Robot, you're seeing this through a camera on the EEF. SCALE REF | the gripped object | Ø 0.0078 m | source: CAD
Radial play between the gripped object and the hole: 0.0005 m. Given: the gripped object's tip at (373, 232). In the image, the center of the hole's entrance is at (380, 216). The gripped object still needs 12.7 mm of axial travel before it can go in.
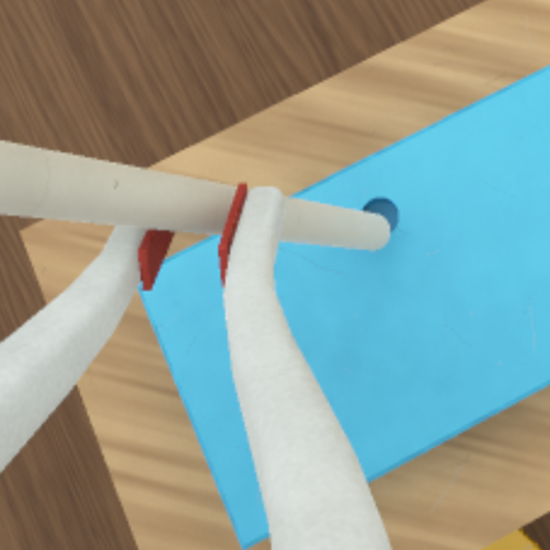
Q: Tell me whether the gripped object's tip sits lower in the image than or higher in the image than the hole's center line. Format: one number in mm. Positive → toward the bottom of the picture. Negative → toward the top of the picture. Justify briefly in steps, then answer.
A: Leading end at (373, 232), hole at (380, 216)
Gap along the axis ≈ 12.7 mm
Pushed straight in, it lands at (376, 236)
Its miss has a component of 19.5 px toward the bottom of the picture
Scale that way ≈ 4.44 px/mm
Offset = 19.5 / 4.44 = 4.4 mm
Answer: 4.4

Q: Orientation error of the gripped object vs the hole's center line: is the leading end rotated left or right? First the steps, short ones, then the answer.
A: Leading end at (373, 232)
50 mm back along its center line: (284, 218)
If it were straight, that would be at (357, 211)
The difference has a component of 74.3 px left
At about 5.66 px/mm, that's 74.3 / 5.66 = 13.1 mm
Its upper end leans asin(13.1 / 50) = 15° that way, so its leading end points right
Answer: Right

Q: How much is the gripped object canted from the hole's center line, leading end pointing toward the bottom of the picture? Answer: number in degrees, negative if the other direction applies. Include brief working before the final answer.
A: Leading end at (373, 232)
50 mm back along its center line: (284, 218)
If it were straight, that would be at (357, 211)
The difference has a component of 6.7 px toward the bottom of the picture
At about 5.81 px/mm, that's 6.7 / 5.81 = 1.2 mm
Its upper end leans asin(1.2 / 50) = 1° that way, so its leading end points toward the top of the picture
Answer: -1
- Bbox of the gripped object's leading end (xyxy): [356, 213, 390, 250]
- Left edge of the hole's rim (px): (360, 216)
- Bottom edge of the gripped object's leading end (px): (373, 250)
